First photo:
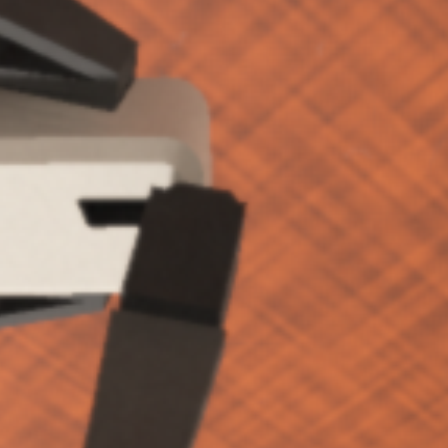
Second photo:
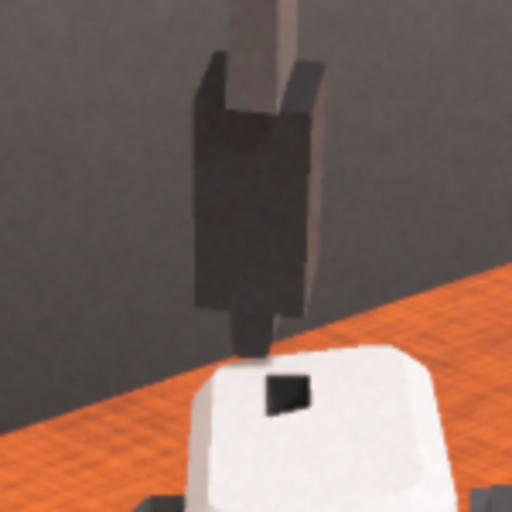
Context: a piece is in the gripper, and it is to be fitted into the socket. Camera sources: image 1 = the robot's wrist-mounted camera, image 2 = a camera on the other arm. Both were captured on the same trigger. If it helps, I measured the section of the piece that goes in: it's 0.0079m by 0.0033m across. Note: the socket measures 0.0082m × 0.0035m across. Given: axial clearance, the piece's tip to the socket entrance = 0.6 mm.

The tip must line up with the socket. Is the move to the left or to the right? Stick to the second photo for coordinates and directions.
Right
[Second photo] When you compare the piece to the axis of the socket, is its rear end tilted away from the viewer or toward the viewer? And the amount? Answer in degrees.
8° toward
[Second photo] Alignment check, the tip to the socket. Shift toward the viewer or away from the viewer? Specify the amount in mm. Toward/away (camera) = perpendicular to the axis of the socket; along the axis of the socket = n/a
9 mm toward
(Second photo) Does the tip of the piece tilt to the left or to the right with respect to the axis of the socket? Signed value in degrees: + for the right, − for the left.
-9
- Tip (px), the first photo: (203, 195)
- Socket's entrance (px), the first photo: (116, 212)
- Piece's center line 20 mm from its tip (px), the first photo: (169, 324)
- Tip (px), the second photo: (256, 341)
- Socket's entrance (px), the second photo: (288, 392)
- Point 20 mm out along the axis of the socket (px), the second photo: (249, 126)
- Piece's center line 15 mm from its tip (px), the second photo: (260, 162)
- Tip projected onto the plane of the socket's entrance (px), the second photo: (257, 348)
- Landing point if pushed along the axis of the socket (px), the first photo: (204, 192)
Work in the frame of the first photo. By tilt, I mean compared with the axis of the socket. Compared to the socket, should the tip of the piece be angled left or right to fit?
Left.
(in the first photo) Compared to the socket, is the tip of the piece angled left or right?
Right.
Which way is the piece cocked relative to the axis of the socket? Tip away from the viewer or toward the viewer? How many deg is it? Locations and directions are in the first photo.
10° toward
